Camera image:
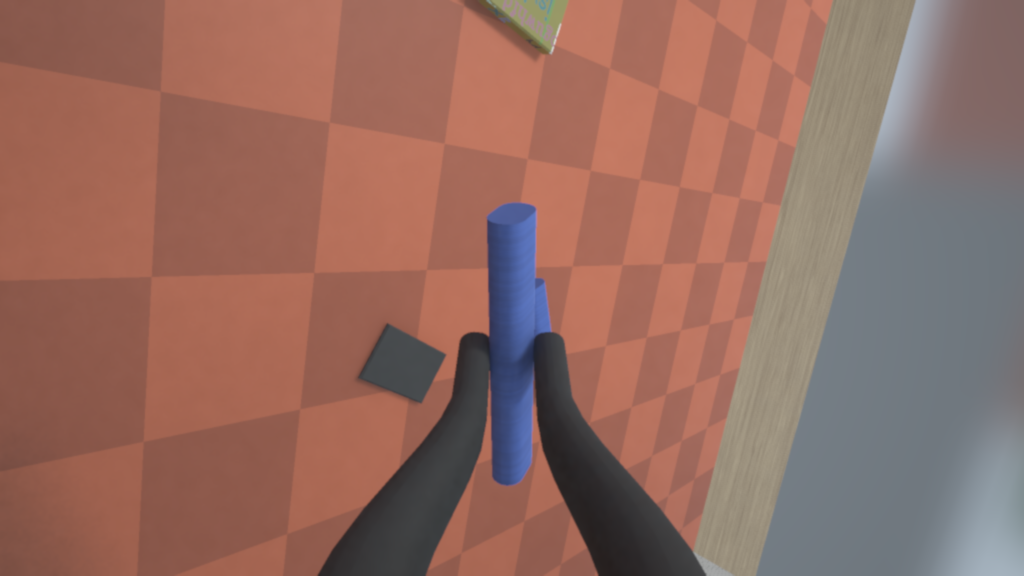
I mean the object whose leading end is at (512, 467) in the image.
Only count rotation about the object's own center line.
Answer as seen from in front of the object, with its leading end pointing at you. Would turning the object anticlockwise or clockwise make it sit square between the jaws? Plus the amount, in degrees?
24 degrees clockwise
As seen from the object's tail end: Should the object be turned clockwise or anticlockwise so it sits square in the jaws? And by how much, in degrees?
24 degrees anticlockwise
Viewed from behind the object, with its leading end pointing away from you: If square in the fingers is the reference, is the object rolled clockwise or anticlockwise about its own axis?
Clockwise
